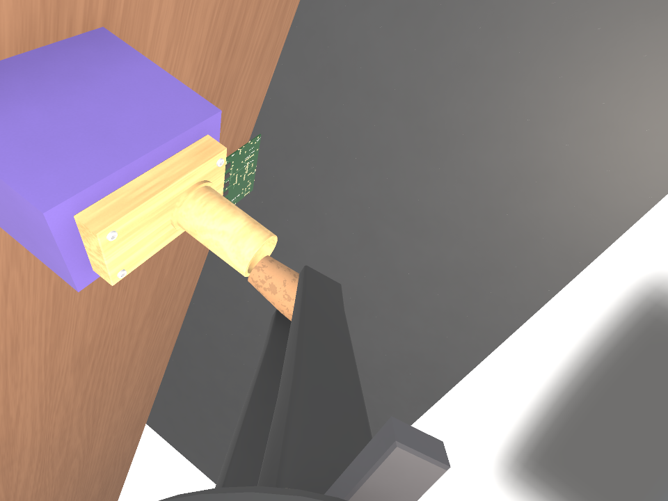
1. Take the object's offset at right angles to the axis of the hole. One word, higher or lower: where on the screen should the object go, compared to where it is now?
higher
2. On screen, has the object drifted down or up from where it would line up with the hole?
Down
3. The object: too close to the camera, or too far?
Too close
